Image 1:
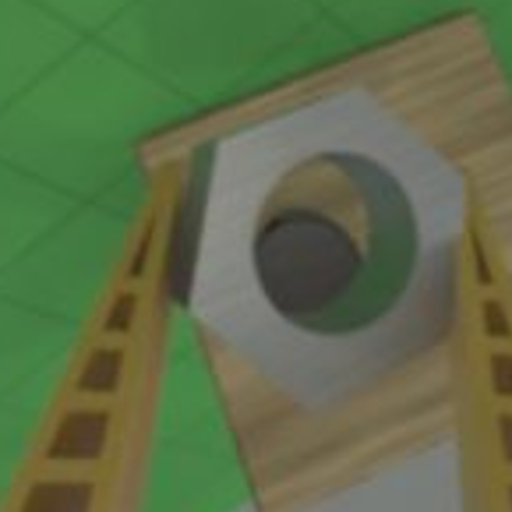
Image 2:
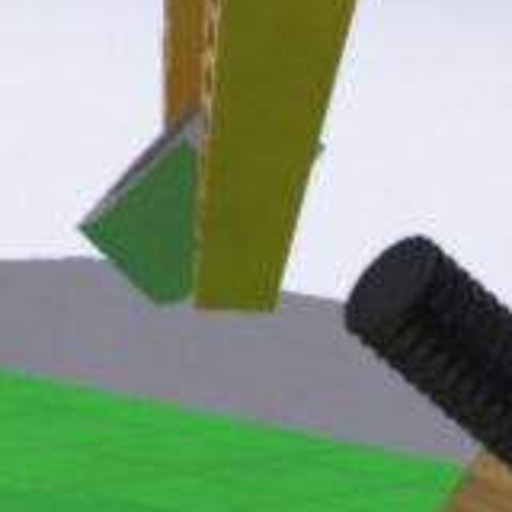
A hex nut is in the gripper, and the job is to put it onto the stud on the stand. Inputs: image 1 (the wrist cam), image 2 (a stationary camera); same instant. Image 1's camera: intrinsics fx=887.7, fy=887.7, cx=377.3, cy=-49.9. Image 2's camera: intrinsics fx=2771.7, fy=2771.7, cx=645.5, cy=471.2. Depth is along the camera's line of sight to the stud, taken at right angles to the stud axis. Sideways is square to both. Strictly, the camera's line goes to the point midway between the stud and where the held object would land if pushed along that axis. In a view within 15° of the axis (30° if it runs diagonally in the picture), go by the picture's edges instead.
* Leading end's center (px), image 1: (297, 233)
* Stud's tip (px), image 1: (304, 279)
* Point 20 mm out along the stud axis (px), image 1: (306, 291)
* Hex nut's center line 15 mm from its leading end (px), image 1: (326, 238)
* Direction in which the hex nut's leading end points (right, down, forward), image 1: [-0.37, 0.23, 0.90]
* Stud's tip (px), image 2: (385, 281)
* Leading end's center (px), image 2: (241, 228)
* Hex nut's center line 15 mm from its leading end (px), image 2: (180, 169)
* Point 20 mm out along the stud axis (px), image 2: (310, 215)
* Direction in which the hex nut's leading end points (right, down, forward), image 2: [0.68, 0.68, 0.28]
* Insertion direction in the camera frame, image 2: [0.64, 0.56, 0.53]
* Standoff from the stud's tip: 0.0285 m
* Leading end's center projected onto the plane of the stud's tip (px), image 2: (350, 321)
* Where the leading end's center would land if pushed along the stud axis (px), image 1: (295, 226)
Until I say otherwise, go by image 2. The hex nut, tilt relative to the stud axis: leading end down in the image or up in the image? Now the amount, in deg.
3.8° down
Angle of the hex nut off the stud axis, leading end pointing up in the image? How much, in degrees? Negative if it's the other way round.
-3.8
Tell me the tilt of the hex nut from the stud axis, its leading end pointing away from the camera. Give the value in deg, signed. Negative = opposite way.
-15.6
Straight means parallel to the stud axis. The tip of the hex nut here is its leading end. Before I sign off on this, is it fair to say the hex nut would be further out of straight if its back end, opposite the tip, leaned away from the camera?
Yes
